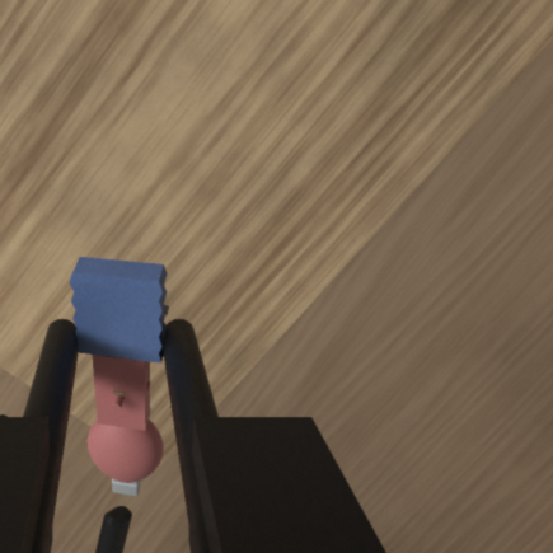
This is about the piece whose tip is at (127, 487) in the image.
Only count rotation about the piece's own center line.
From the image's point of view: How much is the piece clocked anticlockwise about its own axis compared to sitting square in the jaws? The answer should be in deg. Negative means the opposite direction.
-12
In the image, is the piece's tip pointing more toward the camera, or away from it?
away
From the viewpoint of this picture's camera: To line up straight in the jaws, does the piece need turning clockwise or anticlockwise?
anticlockwise
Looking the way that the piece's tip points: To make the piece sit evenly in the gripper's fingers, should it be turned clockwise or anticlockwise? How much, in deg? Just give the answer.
12 degrees anticlockwise
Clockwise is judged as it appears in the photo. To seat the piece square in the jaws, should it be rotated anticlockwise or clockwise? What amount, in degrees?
12 degrees anticlockwise
